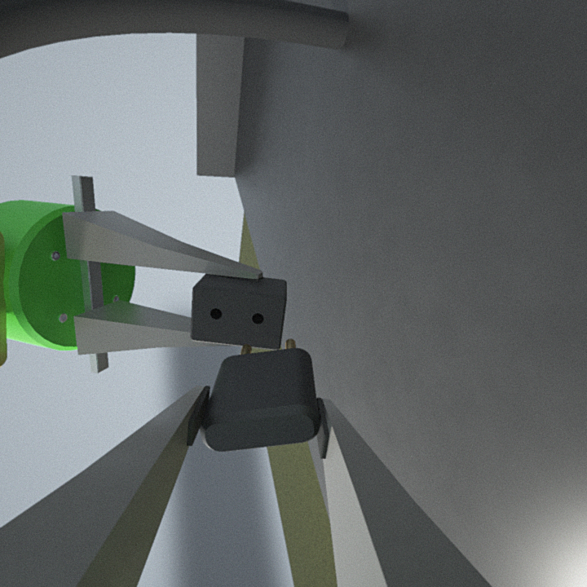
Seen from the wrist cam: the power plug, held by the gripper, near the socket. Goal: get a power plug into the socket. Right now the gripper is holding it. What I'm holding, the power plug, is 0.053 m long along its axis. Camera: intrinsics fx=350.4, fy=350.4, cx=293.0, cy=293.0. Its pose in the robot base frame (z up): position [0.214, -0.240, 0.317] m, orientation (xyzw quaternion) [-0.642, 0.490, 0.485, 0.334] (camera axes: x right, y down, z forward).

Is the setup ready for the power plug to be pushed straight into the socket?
Not yet. Tilt the power plug's back end 3° toward the camera, pivoting on its leading end. Roll it 15° clockwise, as seen from its back end. Move the power plug 0.0166 m left and 0.0050 m toward the camera. Then push it straight in.

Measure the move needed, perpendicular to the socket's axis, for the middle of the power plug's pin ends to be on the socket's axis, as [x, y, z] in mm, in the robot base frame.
[8.3, 4.5, 14.5]

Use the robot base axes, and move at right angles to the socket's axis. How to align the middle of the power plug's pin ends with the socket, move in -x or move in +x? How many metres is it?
0.0083 m +x

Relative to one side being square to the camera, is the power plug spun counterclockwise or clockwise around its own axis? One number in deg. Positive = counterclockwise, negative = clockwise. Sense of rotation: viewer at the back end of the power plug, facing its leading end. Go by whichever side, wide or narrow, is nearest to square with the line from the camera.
14

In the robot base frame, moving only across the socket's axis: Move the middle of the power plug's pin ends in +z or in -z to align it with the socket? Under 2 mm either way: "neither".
+z

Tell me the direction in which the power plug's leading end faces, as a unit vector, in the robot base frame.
[0.05, 0.96, -0.29]

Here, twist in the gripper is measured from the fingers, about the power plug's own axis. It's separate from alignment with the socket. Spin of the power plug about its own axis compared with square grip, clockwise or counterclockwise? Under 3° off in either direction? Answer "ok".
counterclockwise
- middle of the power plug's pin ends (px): (268, 345)
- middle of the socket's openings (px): (237, 316)
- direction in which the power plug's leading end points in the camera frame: [-0.02, -0.34, 0.94]
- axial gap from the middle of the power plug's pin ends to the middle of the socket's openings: 0.0113 m
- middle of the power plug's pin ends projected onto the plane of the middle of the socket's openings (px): (270, 334)
